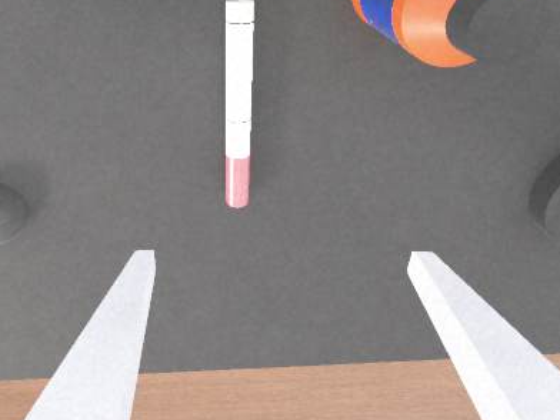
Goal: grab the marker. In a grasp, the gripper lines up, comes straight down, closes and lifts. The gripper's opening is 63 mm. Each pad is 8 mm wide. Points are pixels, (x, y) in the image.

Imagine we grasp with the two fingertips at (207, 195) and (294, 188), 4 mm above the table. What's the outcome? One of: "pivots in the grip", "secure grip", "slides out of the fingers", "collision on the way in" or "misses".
secure grip
